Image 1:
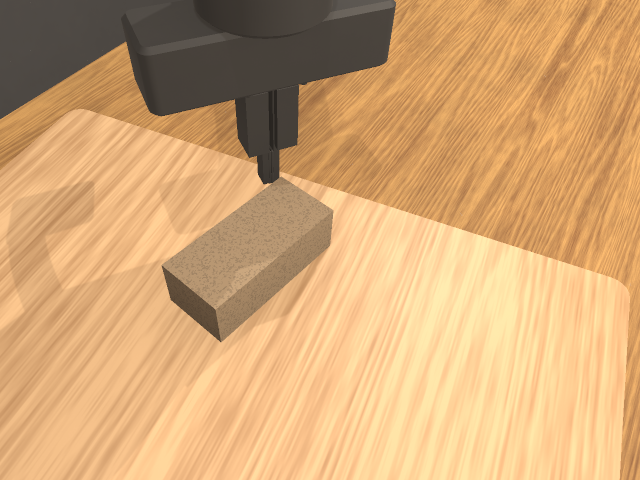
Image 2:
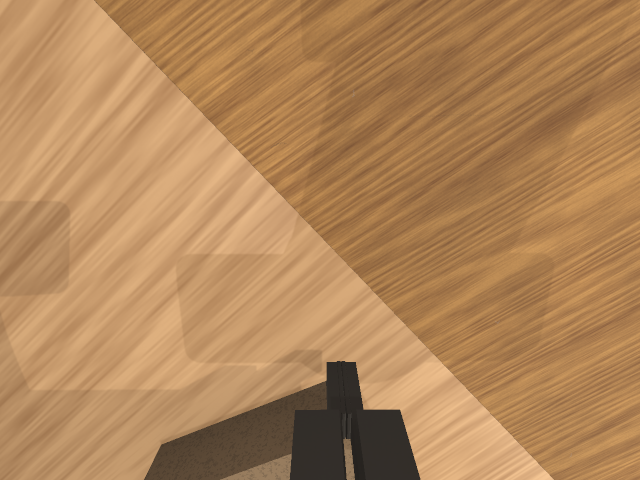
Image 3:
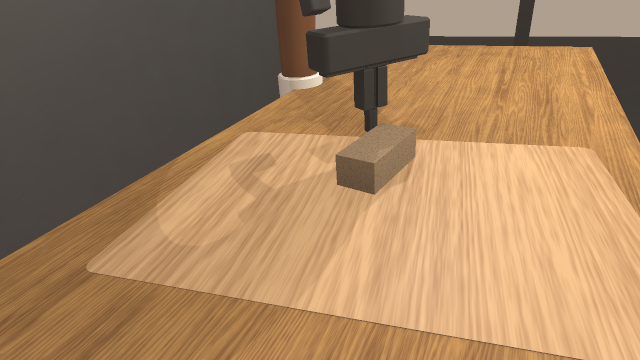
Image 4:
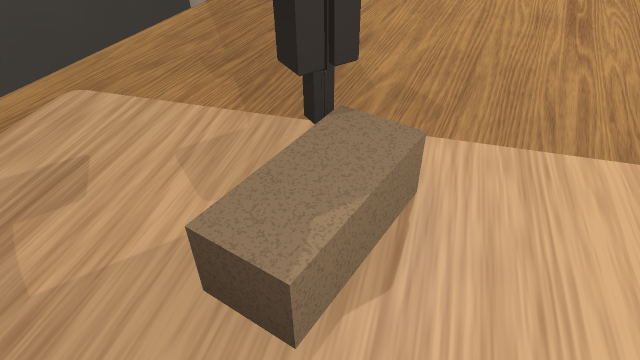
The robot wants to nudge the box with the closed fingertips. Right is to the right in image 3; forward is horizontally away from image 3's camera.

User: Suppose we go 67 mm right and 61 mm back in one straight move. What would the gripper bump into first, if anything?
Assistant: The box
